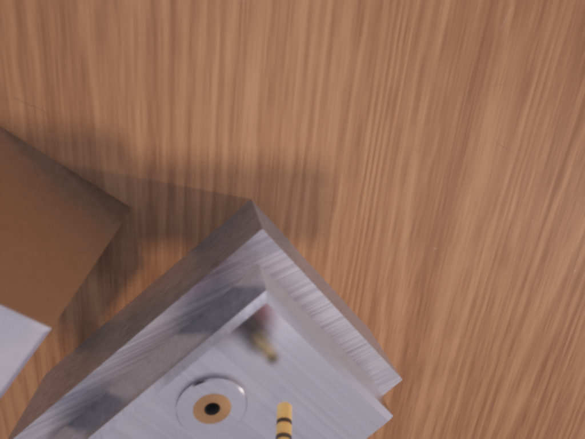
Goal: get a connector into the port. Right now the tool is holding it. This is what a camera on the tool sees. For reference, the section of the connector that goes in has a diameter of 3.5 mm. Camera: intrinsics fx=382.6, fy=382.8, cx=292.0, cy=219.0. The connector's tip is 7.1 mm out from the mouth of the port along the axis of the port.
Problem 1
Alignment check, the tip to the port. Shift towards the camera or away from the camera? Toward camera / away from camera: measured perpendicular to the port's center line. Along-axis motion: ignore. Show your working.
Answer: Tip at [284, 404], port at [212, 408]
Gap along the axis ≈ 7.1 mm
Pushed straight in, it lands at [279, 383]
Its miss has a component of 12.0 px towards the camera
Scale that way ≈ 3.16 px/mm
Offset = 12.0 / 3.16 = 3.8 mm
So: away
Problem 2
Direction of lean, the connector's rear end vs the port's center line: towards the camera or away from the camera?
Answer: away
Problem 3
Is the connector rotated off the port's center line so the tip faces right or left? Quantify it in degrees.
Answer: right, 12 degrees
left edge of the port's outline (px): [204, 410]
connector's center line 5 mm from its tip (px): [284, 425]
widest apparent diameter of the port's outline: 16 px
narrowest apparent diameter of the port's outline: 12 px
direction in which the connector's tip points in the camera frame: [0.01, -0.50, 0.87]
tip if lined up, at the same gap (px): [212, 432]
